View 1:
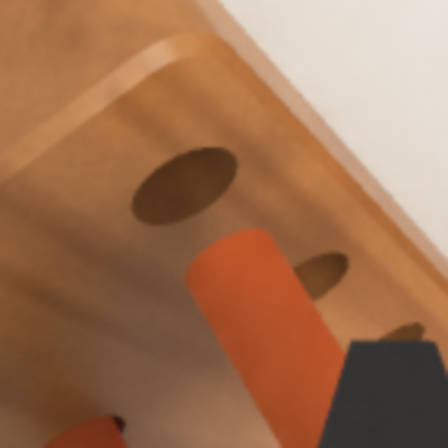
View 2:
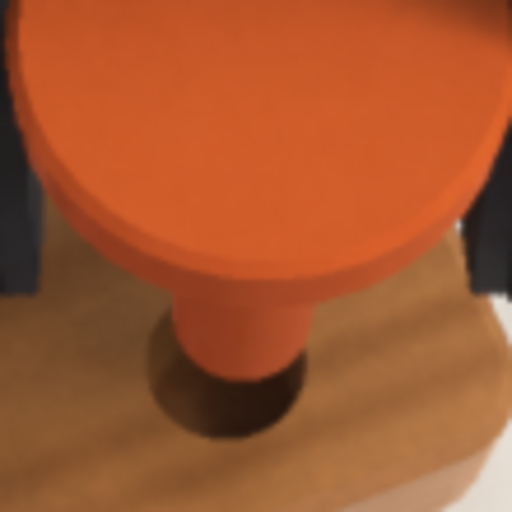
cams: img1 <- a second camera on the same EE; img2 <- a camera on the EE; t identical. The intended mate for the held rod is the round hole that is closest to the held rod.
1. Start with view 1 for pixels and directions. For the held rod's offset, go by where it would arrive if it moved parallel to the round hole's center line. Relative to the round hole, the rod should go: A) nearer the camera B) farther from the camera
B

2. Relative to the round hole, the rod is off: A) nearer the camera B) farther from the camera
A

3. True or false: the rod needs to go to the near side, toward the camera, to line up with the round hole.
False
